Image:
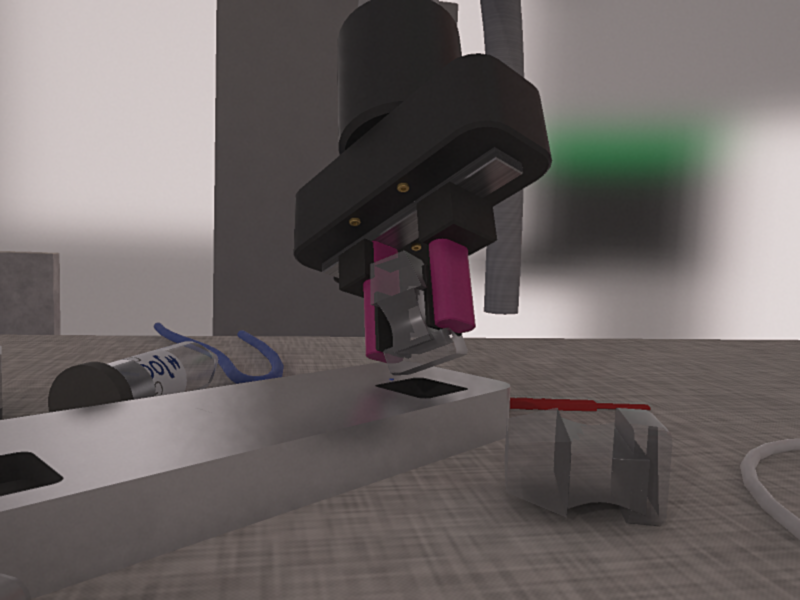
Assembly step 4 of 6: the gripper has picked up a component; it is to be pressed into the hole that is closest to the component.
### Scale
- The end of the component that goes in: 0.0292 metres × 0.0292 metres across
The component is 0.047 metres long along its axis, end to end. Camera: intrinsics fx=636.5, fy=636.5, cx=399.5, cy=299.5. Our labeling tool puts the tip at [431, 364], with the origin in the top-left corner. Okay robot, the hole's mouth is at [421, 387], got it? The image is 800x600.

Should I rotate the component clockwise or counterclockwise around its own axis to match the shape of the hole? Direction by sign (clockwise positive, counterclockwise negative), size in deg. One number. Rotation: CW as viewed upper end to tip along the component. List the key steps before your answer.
Across its tip, its midline runs from [401, 375] to [461, 353]
Matched to the hole, that would run from [409, 373] to [454, 354]
So it's rolled about 28° counterclockwise
Answer: 28

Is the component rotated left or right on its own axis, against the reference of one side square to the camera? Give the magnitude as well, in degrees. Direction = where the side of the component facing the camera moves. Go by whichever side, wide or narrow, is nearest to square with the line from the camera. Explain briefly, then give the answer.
Across its tip, its midline runs from [401, 375] to [461, 353]
Square to the camera, that would run from [399, 375] to [462, 354]
So it's rolled about 14° left
Answer: Left, 14 degrees

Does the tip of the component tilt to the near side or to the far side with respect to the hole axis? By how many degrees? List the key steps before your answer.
If it were straight, the component would be seen about 79° from end-on
It's seen about 94° from end-on
Its upper end leans 94 - 79 = 15° to the far side, so its tip points to the near side
Answer: Near side, 15 degrees

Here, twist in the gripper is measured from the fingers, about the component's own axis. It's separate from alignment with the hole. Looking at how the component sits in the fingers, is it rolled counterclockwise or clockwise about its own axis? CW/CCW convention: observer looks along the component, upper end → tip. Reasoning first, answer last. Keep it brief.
Across its tip, its midline runs from [401, 375] to [461, 353]
Square in the fingers, that would run from [409, 373] to [454, 354]
So it's rolled about 28° counterclockwise
Answer: Counterclockwise

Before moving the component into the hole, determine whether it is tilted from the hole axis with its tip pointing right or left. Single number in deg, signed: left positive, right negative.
-21

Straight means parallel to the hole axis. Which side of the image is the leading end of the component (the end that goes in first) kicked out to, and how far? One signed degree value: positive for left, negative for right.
-21°

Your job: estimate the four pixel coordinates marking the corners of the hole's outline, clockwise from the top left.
[371, 385], [419, 376], [471, 388], [424, 399]

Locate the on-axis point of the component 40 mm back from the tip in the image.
[401, 276]

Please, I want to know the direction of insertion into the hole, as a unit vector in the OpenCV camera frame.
[-0.04, 1.00, 0.09]

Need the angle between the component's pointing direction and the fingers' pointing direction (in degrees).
20 degrees

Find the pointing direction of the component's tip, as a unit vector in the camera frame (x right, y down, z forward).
[0.31, 0.93, -0.19]

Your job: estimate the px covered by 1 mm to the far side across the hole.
0.5

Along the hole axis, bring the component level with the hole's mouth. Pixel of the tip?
[430, 385]
